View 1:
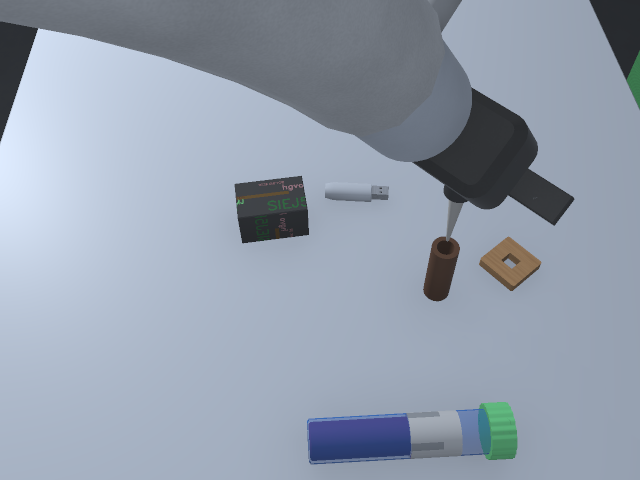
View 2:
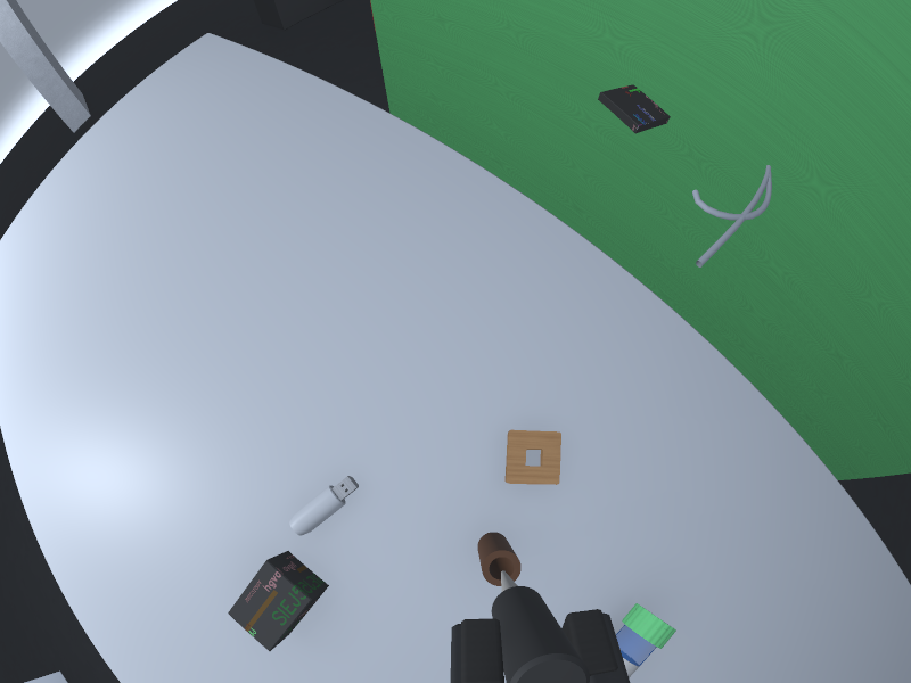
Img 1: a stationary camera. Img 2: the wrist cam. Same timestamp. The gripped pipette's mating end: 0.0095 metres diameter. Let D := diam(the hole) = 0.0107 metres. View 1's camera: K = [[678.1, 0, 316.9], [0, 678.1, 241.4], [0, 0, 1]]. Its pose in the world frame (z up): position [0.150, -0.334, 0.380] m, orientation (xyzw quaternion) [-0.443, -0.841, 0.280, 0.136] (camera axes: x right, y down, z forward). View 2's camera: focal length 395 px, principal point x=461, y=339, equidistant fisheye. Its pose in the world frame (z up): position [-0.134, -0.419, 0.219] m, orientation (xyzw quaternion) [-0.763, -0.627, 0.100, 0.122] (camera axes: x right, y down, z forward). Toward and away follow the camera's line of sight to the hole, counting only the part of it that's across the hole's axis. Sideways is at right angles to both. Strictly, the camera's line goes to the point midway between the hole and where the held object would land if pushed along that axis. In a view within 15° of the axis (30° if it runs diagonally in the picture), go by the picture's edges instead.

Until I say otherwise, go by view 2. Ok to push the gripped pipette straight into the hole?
Yes. It's lined up and straight, so guide it straight in.
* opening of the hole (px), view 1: x=445, y=247
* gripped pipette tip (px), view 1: x=447, y=240
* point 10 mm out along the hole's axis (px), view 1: x=448, y=237
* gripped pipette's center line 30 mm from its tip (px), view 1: x=454, y=208
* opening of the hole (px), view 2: x=501, y=568
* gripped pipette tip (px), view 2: x=503, y=572
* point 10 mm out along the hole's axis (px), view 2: x=504, y=574
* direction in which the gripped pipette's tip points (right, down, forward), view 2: [0.00, 0.31, 0.95]
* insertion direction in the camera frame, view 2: [0.00, 0.31, 0.95]
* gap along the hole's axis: 7 mm
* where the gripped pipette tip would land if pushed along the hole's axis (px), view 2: x=501, y=568
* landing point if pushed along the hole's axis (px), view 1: x=445, y=247

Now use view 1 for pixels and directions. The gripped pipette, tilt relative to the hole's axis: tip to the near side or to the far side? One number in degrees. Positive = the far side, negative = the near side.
0
